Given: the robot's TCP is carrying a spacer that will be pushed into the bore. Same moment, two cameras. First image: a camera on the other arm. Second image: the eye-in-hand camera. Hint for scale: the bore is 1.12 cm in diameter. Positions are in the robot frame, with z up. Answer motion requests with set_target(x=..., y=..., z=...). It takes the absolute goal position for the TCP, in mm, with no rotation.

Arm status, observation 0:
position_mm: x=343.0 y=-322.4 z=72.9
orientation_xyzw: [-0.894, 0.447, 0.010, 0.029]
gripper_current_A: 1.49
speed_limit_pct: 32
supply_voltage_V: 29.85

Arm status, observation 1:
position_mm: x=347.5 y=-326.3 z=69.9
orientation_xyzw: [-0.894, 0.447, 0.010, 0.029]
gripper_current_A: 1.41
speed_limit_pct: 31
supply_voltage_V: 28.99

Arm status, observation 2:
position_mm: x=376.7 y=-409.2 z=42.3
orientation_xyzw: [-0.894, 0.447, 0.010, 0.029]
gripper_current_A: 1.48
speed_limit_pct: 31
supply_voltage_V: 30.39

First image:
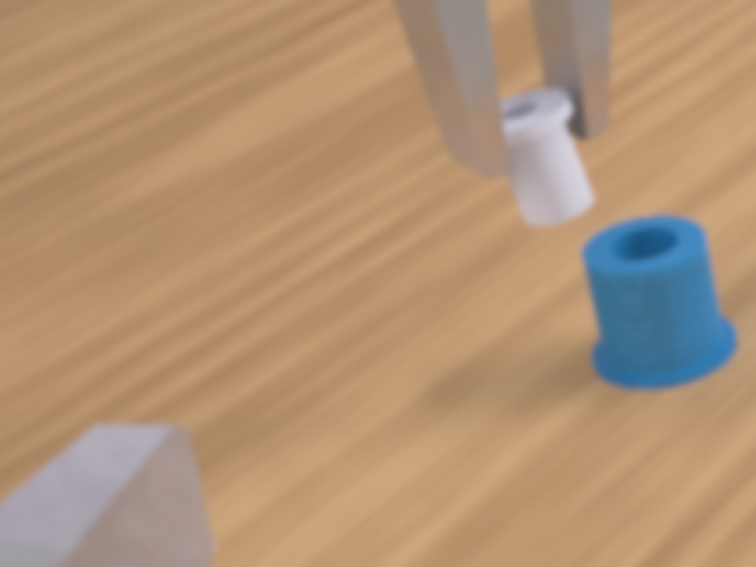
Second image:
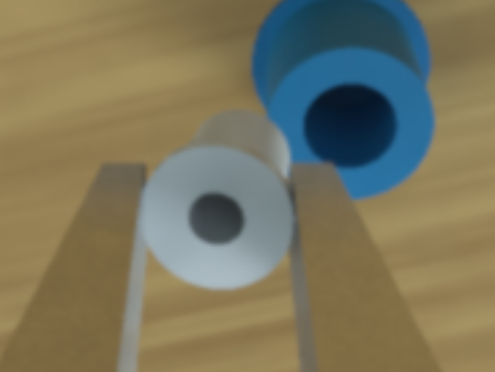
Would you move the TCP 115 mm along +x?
set_target(x=491.7, y=-409.2, z=42.3)
